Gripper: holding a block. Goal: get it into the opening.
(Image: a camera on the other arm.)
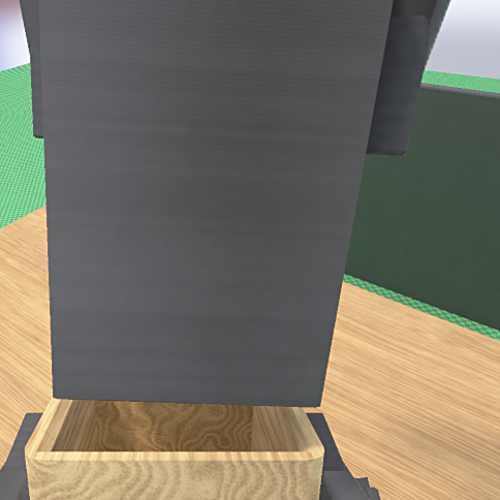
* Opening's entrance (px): [174, 388]
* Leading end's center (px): [182, 351]
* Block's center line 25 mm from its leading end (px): [188, 249]
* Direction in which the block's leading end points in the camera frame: [-0.05, 0.95, 0.32]
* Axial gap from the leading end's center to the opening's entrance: 1.18 cm
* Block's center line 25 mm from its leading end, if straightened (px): [182, 248]
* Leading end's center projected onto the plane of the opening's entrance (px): [181, 394]
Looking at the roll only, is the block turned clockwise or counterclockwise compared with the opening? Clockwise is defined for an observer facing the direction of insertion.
Counterclockwise
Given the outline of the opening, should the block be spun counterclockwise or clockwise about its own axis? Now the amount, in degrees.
2° clockwise
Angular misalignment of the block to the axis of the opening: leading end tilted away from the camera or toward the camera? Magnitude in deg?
1° away
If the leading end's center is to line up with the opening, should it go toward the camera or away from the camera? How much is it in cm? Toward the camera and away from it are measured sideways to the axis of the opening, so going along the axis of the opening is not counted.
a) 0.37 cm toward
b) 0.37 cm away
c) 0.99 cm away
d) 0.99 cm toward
b
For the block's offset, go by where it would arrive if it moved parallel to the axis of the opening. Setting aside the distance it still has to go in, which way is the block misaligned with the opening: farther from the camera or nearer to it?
Nearer
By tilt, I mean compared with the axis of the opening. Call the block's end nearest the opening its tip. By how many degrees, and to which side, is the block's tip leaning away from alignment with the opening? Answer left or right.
3 degrees, left
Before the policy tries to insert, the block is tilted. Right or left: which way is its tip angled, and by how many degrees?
Left, 3 degrees
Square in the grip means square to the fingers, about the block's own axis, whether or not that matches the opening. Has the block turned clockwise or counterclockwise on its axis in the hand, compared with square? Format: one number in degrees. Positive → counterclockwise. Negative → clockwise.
27
